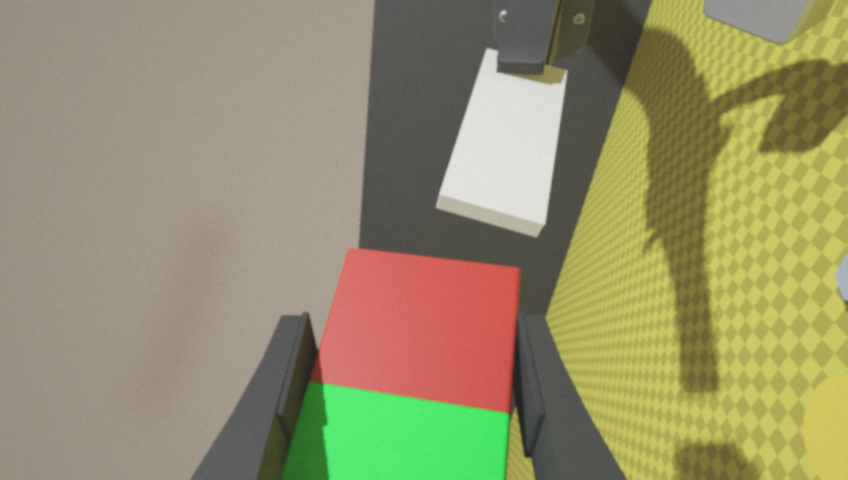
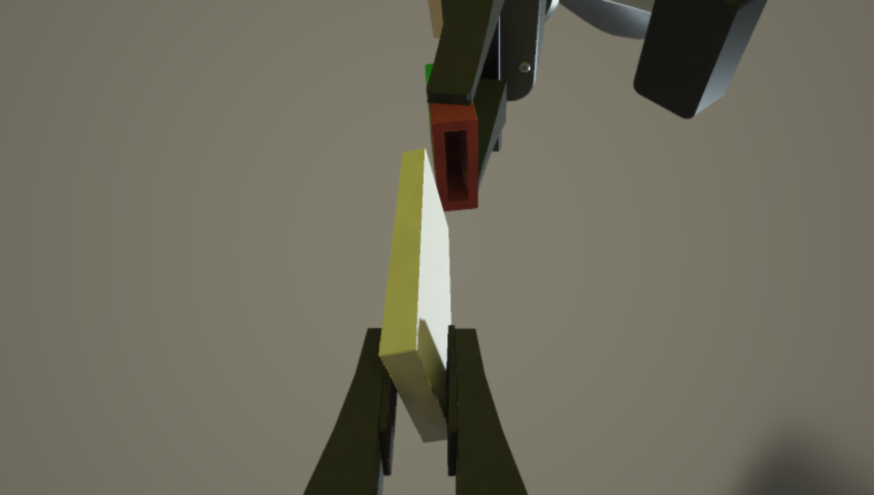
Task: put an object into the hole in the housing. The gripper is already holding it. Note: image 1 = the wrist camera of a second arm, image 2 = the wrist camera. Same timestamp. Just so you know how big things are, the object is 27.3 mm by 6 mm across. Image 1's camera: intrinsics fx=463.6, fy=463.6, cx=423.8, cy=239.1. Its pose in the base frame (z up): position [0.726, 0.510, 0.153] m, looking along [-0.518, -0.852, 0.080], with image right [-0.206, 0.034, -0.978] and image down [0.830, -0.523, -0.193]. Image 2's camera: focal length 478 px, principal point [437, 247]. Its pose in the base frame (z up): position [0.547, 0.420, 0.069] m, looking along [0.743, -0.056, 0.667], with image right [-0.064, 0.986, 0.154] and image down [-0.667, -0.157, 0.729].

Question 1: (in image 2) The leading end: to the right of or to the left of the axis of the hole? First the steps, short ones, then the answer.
Leading end at [426, 192], hole at [456, 169]
Gap along the axis ≈ 24.1 mm
Pushed straight in, it lands at [422, 145]
Its miss has a component of 30.9 px to the left
Scale that way ≈ 3.1 px/mm
Offset = 30.9 / 3.1 = 10.0 mm
=> Left
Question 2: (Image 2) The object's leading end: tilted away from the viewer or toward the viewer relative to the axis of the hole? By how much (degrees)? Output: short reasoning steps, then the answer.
If it were straight, the object would be seen about 38° from end-on
It's seen about 33° from end-on
Its rear end leans 38 - 33 = 5° toward the viewer, so its leading end points away from the viewer
=> 5° away
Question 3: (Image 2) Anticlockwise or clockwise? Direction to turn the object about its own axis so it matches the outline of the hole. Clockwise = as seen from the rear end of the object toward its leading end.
Clockwise
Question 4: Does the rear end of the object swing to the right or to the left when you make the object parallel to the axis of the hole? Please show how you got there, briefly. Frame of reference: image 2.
Leading end at [426, 192]
50 mm back along its center line: [422, 330]
If it were straight, that would be at [440, 342]
The difference has a component of 15.5 px to the left
At about 4.96 px/mm, that's 15.5 / 4.96 = 3.1 mm
Its rear end leans asin(3.1 / 50) = 4° that way, so its leading end points to the right
=> Right
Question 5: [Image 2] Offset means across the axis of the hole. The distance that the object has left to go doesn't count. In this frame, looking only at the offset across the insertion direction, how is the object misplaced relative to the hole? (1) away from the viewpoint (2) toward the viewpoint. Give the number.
2
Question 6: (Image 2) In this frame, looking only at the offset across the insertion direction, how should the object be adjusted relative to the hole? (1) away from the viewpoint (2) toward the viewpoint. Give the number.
1
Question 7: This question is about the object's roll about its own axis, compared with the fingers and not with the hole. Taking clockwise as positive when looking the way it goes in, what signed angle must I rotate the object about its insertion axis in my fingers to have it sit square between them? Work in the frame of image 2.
14°
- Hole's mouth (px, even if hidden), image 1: [433, 274]
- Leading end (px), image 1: [489, 216]
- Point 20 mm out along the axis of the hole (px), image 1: [446, 199]
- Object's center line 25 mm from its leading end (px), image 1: [504, 149]
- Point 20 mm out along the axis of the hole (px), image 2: [463, 207]
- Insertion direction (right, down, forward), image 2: [-0.07, -0.69, 0.72]
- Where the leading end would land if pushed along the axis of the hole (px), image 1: [479, 301]
